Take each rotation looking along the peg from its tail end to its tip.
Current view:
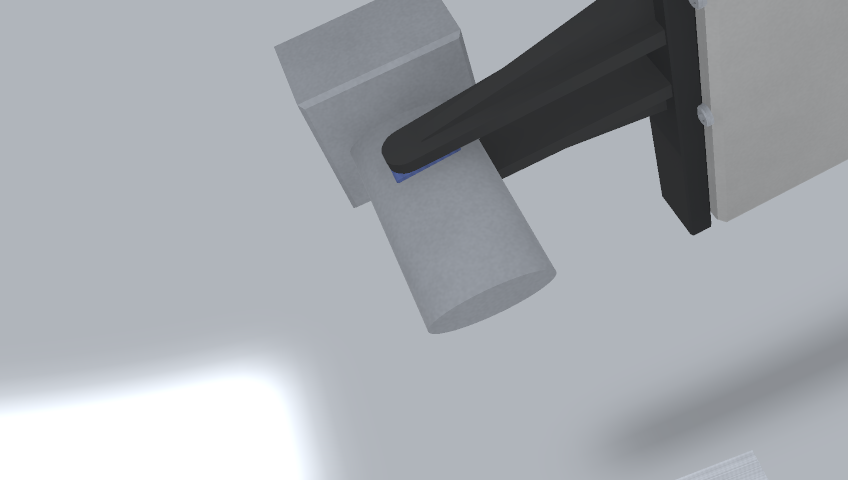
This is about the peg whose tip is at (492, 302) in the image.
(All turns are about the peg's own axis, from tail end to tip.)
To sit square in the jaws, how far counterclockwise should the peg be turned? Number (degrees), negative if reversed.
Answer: -5.0
